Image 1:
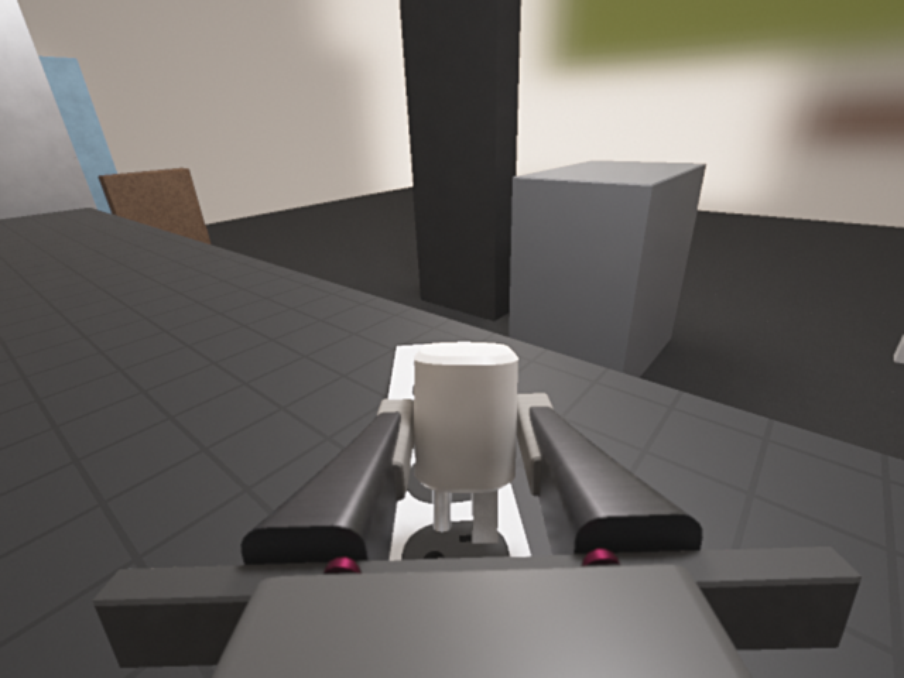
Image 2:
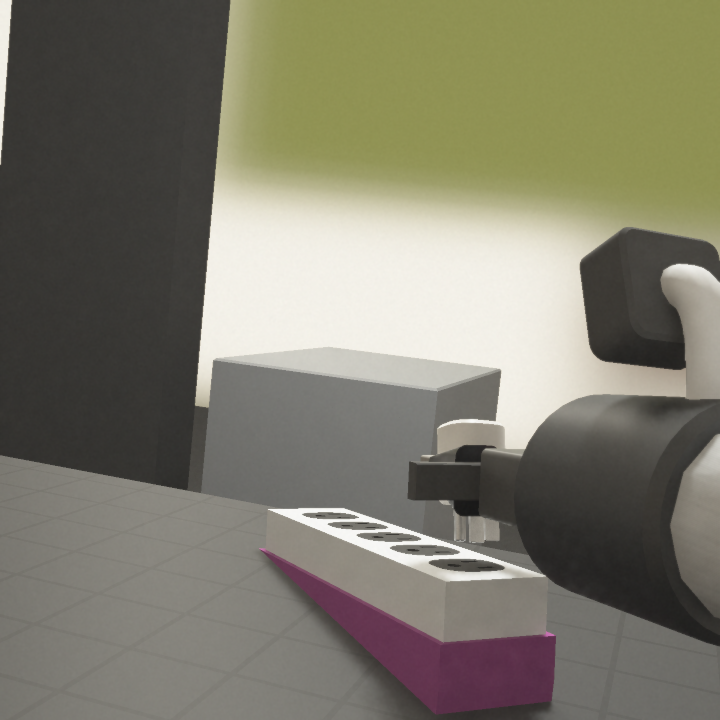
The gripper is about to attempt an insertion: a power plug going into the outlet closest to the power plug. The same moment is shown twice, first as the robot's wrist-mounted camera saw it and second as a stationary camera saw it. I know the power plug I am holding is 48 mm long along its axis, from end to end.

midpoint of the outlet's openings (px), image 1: (455, 557)
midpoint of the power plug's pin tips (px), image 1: (464, 528)
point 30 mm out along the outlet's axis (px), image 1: (450, 463)
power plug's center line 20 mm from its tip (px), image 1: (464, 455)
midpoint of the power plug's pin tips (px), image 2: (473, 541)
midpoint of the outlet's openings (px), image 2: (466, 564)
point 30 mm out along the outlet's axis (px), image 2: (469, 490)
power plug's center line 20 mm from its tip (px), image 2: (471, 492)
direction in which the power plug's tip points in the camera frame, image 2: [-0.01, 0.97, -0.25]
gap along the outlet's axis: 9.3 mm
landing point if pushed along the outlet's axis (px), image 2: (471, 564)
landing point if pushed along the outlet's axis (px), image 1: (465, 555)
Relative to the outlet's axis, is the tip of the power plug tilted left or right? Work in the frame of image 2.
right
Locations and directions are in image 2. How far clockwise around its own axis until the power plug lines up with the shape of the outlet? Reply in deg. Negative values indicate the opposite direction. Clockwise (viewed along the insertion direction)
-4
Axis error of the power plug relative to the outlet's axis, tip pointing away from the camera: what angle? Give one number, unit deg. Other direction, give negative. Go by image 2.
-13
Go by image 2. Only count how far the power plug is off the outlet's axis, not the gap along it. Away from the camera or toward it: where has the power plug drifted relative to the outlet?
Away from it
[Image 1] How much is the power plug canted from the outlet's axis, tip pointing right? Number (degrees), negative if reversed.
-3
